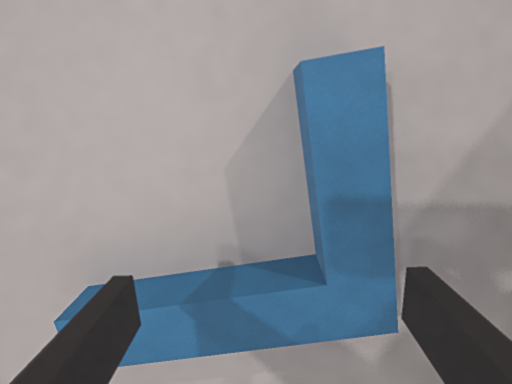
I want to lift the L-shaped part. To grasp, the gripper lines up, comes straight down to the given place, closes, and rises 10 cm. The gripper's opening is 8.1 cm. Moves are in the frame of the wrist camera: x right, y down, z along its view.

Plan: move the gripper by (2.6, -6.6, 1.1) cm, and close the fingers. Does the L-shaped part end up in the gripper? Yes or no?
Yes
